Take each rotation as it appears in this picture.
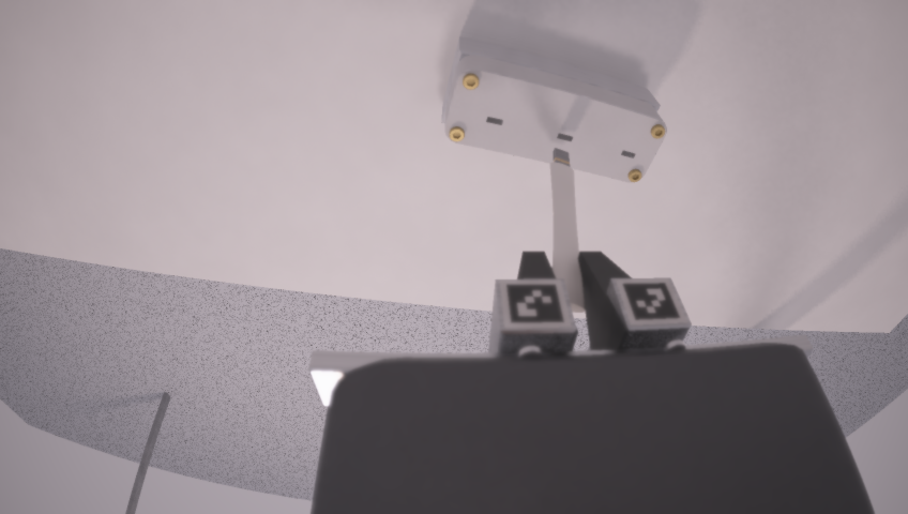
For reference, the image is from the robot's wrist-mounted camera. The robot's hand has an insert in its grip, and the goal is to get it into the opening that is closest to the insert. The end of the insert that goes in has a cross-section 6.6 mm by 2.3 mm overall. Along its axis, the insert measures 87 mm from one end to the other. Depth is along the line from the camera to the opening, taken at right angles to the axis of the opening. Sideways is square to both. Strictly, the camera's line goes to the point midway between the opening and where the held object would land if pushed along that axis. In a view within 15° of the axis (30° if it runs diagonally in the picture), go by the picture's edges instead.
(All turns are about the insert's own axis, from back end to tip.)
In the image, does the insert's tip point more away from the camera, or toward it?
Away
